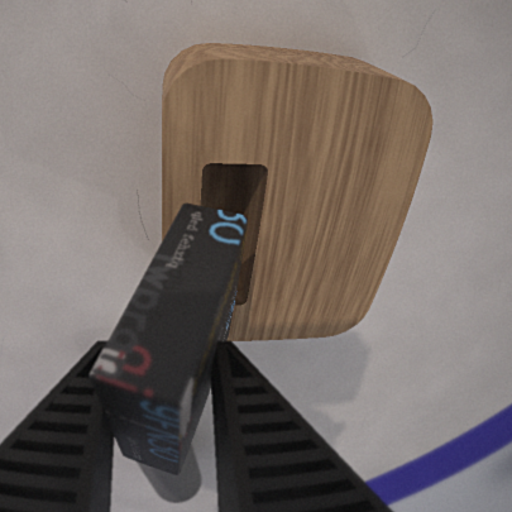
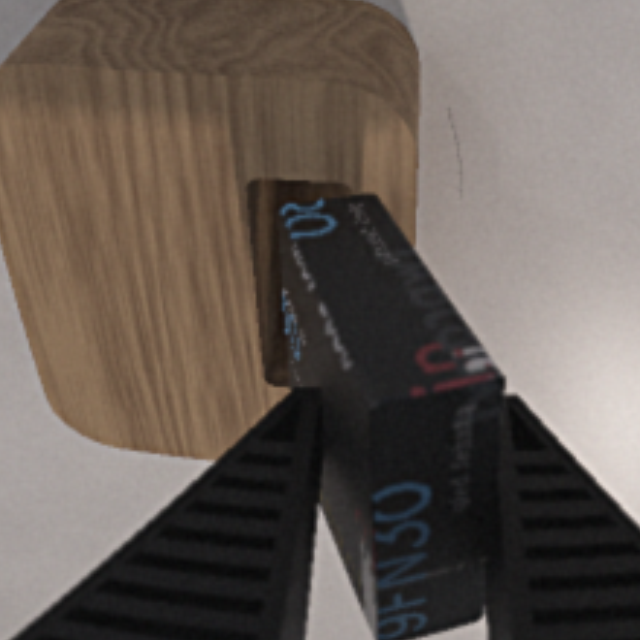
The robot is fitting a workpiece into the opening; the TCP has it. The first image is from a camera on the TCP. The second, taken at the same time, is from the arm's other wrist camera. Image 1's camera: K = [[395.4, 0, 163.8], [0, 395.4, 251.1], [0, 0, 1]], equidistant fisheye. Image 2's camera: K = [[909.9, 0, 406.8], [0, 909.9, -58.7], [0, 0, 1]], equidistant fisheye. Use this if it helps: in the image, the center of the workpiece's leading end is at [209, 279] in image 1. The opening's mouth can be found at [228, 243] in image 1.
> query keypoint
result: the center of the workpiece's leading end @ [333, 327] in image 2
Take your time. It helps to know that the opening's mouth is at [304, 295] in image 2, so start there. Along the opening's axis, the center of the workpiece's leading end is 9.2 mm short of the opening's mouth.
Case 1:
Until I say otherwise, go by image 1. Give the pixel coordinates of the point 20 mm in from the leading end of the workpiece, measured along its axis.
[179, 354]
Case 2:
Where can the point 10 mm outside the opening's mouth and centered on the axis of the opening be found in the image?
[234, 270]
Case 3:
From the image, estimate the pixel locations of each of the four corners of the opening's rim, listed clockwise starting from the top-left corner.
[202, 163], [269, 164], [246, 305], [193, 305]
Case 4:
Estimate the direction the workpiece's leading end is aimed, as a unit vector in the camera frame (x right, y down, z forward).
[0.35, -0.66, 0.66]
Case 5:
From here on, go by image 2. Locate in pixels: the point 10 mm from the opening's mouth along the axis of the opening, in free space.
[295, 344]
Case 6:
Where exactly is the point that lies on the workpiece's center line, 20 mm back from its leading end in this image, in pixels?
[380, 422]
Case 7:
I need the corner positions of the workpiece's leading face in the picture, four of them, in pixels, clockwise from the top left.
[276, 204], [378, 190], [381, 425], [294, 442]
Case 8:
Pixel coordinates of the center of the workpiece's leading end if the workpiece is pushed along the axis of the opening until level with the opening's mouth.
[339, 282]
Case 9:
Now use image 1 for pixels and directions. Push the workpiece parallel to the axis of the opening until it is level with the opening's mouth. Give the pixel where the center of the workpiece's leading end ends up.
[205, 253]
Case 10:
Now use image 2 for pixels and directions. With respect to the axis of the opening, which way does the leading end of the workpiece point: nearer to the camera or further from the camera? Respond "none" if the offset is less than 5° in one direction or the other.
Further
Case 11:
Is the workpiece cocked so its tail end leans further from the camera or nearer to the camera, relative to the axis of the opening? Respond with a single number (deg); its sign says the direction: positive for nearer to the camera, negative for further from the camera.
11
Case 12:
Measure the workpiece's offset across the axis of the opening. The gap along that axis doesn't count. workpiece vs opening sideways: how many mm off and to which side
4.6 mm, right
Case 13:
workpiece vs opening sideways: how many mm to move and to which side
4.6 mm, left
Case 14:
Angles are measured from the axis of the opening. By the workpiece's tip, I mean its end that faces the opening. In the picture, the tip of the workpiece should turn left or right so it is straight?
right
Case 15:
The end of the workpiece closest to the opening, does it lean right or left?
It leans left.
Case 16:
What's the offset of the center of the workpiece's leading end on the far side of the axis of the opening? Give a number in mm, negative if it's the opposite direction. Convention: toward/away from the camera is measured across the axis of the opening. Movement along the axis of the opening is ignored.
-3.6
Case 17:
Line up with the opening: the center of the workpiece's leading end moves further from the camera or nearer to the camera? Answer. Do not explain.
Further
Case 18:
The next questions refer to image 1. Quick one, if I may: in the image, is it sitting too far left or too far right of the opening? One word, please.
left
